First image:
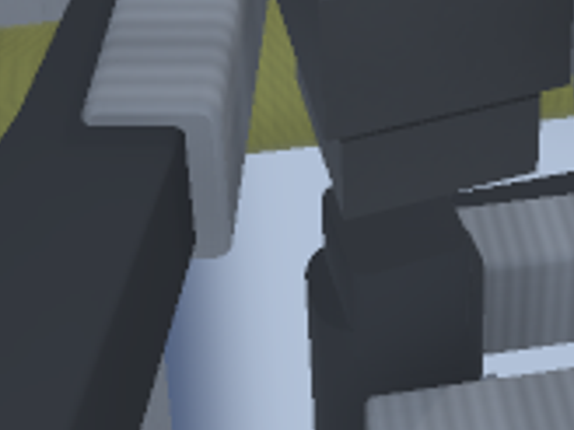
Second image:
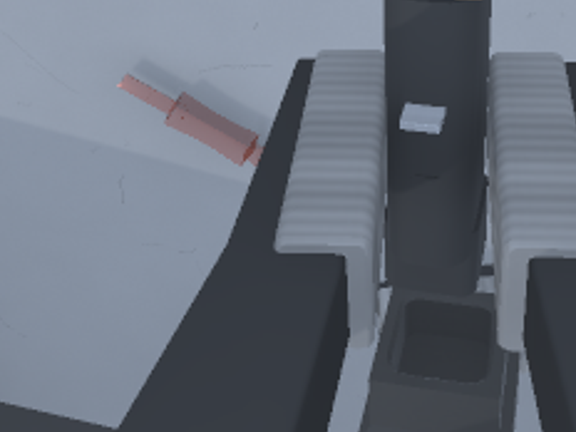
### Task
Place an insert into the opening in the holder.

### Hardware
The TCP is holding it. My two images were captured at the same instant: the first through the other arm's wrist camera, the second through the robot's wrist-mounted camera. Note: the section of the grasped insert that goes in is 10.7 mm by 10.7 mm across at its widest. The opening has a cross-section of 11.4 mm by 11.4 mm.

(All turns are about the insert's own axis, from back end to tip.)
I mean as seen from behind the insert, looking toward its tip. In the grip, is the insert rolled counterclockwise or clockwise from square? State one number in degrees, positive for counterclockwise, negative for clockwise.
-9.8
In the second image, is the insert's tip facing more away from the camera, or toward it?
Away
